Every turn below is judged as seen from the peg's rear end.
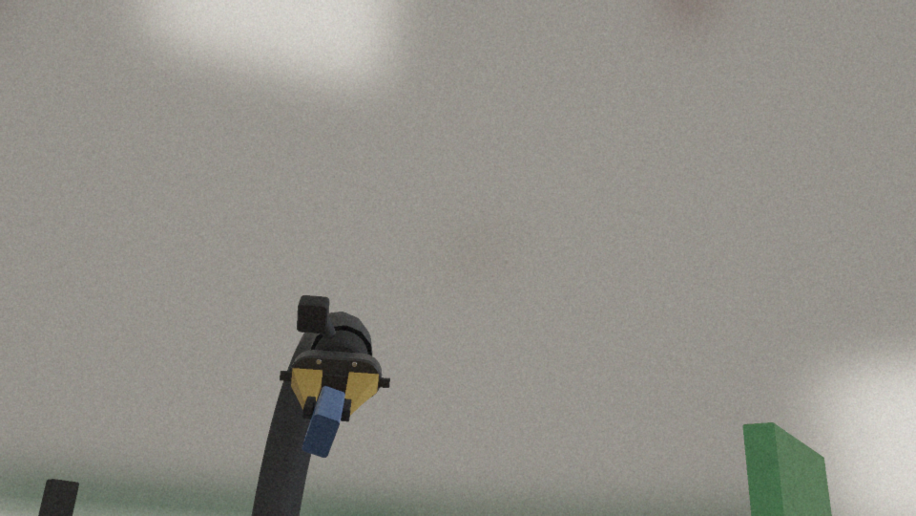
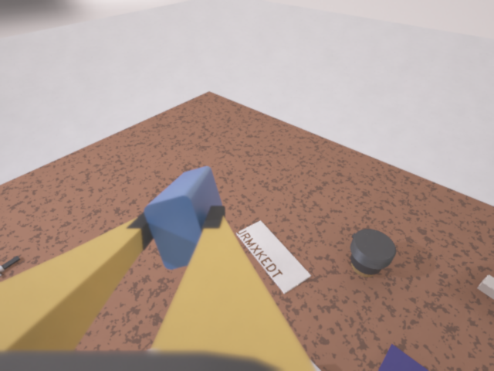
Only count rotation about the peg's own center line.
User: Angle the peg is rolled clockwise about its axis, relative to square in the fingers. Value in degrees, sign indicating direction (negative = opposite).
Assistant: -15.7

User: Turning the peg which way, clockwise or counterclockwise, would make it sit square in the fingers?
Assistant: clockwise
